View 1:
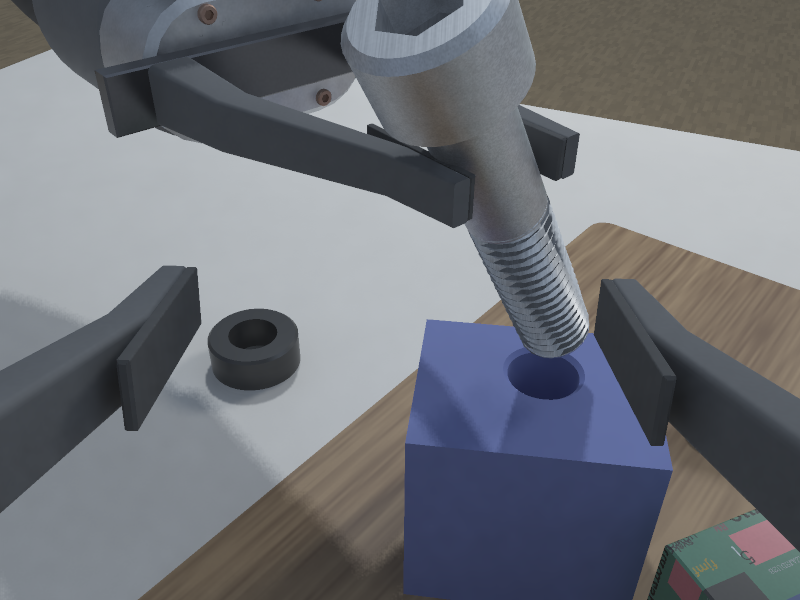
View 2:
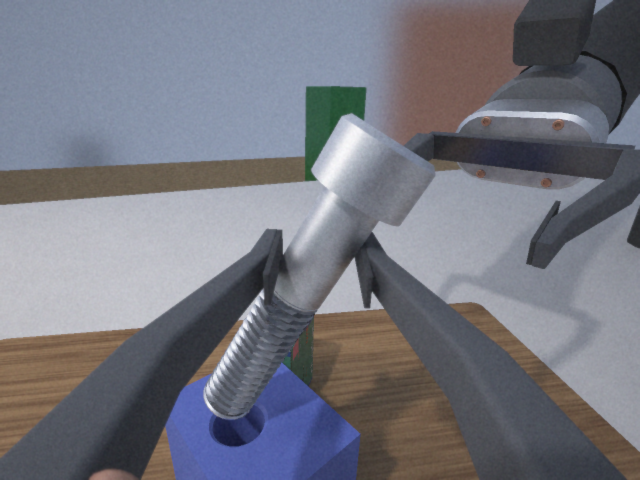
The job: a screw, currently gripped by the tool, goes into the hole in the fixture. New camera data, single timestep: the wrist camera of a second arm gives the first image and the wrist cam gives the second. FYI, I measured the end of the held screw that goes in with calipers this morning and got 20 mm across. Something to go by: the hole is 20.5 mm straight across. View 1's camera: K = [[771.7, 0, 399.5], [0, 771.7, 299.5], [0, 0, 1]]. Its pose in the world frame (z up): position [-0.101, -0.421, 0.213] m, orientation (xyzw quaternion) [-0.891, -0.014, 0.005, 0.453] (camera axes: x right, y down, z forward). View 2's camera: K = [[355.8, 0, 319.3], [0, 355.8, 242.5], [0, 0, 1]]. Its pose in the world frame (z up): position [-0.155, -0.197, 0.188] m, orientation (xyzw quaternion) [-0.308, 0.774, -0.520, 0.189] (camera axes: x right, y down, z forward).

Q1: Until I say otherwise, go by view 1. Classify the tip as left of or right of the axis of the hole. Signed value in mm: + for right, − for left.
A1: 1.2

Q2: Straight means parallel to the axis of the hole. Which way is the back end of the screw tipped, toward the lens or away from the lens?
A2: Toward the lens

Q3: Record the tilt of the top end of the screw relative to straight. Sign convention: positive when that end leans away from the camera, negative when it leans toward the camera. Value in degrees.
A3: -24°

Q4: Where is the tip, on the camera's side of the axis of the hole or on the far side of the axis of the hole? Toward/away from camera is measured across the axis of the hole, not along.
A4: Far side

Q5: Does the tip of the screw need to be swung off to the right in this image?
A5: No.

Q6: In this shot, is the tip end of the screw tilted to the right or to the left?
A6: It's tilted to the right.

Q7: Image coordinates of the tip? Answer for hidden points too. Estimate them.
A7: [554, 328]

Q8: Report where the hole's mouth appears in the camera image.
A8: [543, 371]

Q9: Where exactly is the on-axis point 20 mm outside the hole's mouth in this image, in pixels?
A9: [552, 316]

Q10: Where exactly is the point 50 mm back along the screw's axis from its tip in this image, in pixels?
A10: [510, 220]

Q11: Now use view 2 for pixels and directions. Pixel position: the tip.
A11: [227, 397]

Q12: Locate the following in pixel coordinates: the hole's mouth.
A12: [238, 420]

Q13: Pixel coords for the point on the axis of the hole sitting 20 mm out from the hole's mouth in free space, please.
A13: [235, 382]

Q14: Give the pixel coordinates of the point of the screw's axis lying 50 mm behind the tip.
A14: [289, 301]

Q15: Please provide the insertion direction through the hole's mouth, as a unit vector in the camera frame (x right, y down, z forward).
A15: [-0.03, 0.92, 0.39]

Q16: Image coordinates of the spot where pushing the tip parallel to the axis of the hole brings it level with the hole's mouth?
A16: [229, 422]

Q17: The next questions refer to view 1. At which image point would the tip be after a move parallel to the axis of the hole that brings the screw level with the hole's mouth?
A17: [549, 364]

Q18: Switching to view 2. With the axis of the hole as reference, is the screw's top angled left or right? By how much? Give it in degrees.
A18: Right, 27°

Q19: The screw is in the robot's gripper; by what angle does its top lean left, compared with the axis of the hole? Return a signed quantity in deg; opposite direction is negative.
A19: -27
